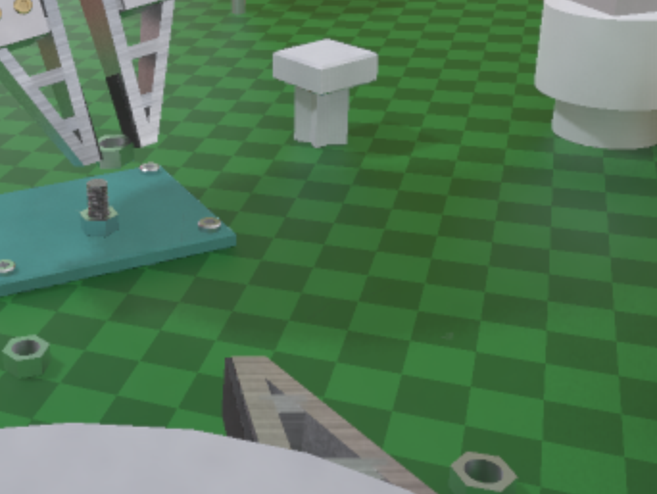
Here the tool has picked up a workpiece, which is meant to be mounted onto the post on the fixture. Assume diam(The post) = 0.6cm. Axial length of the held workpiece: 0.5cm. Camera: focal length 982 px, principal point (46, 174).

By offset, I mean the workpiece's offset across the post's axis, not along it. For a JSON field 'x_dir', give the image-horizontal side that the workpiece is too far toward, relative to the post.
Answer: right
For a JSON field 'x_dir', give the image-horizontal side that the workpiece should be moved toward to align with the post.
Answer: left
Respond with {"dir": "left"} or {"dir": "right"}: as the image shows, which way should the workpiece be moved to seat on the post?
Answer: {"dir": "left"}
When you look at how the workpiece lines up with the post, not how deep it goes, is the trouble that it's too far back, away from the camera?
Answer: No
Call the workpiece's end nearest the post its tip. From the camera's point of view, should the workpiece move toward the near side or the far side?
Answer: Toward the far side.
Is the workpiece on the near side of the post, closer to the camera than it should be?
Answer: Yes
